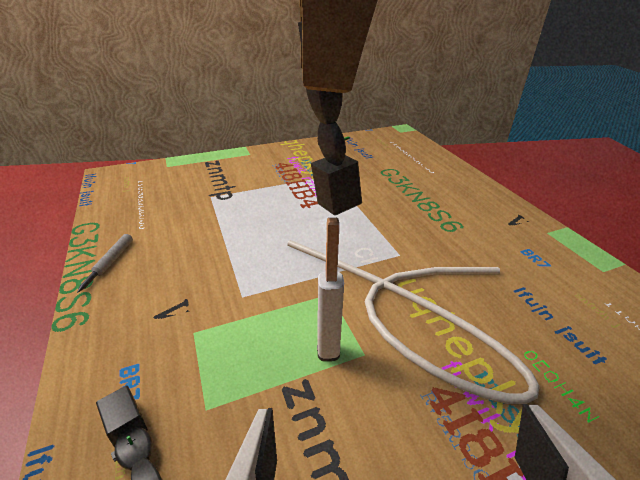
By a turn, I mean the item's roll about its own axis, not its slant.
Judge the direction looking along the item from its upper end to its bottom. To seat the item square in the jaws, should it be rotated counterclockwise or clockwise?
Clockwise
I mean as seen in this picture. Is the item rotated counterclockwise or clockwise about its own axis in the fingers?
Counterclockwise
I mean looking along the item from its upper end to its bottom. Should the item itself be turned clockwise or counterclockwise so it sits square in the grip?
Clockwise
